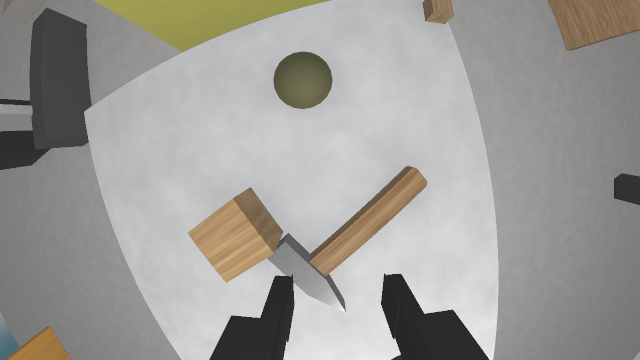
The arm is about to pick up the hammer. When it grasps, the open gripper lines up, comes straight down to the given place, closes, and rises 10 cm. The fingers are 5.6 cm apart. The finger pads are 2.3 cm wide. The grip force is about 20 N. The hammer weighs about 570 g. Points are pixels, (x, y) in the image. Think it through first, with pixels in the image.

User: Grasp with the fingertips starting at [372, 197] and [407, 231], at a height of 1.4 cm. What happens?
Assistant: Way in: clear.
The fingers overlap it by 0.7 cm from their tips.
Width at the pads: 2.8 cm
Once gripped, the pads press on it about 5° from head-on.
Weight: about 570 g
Center of mass: [311, 267], 10.2 cm horizontally from the middle of where it's gripped
That's more twist than the pads can resist.
Answer: It swings in the fingers, since they grip too far from its center of mass.
